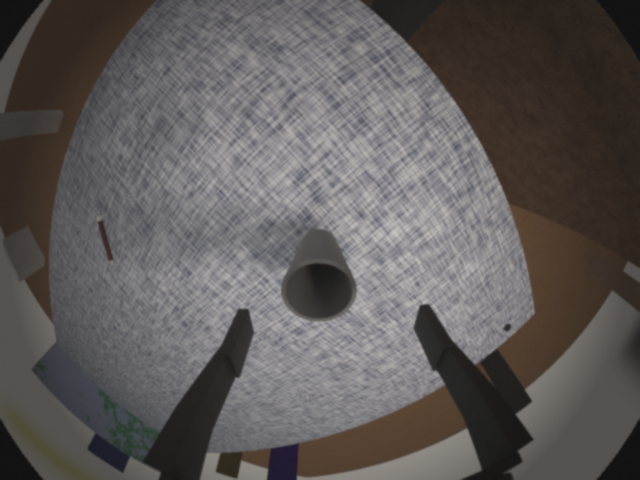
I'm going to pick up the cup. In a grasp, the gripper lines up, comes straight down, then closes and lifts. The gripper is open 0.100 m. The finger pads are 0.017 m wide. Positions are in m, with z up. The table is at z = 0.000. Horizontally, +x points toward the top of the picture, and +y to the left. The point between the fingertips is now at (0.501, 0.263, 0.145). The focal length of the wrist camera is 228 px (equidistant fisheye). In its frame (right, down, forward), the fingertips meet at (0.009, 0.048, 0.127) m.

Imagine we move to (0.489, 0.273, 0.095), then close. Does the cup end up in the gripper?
Yes

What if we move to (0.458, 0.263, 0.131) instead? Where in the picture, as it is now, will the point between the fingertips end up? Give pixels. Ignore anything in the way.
(332, 351)

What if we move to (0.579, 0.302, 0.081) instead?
(278, 174)
